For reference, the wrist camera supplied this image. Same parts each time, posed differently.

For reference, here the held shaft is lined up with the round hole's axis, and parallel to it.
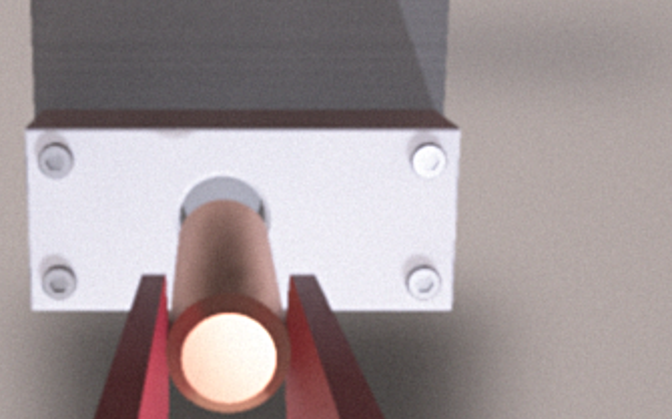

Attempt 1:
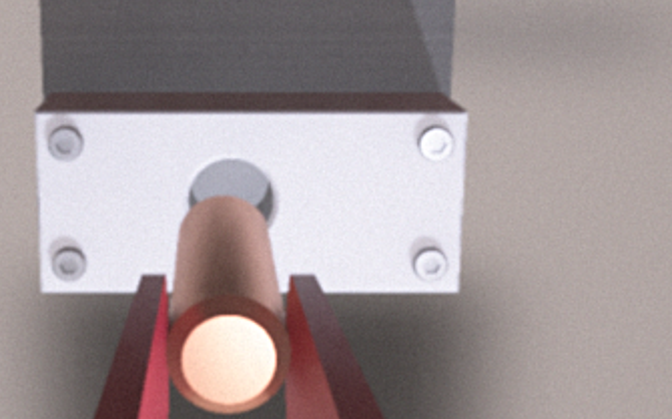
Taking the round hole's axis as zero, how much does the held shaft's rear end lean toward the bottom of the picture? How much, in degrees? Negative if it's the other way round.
0.0

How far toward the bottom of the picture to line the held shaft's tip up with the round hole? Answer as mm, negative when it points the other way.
-1.7

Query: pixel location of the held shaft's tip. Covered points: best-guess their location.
(223, 237)

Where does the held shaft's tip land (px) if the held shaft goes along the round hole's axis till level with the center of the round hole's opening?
(222, 210)

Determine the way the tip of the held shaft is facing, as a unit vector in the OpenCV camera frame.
[0.00, -0.25, 0.97]

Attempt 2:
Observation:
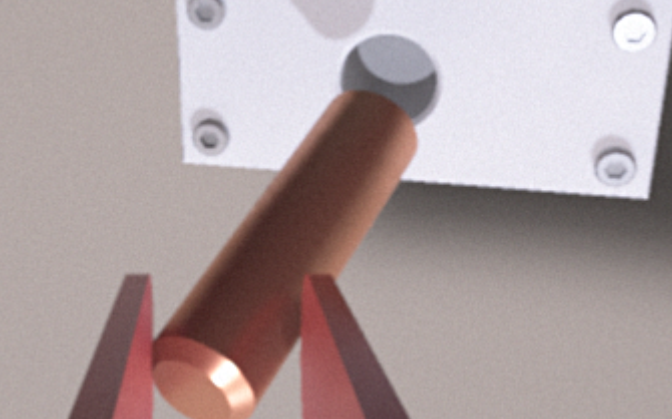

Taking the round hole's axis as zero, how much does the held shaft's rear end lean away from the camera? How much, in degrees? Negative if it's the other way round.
19.1

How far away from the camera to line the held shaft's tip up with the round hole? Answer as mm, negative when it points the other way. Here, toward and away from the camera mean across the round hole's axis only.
-1.7

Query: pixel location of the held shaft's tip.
(376, 124)

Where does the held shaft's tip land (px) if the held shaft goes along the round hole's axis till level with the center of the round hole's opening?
(386, 92)

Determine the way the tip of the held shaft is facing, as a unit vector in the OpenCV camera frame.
[0.48, -0.63, 0.61]
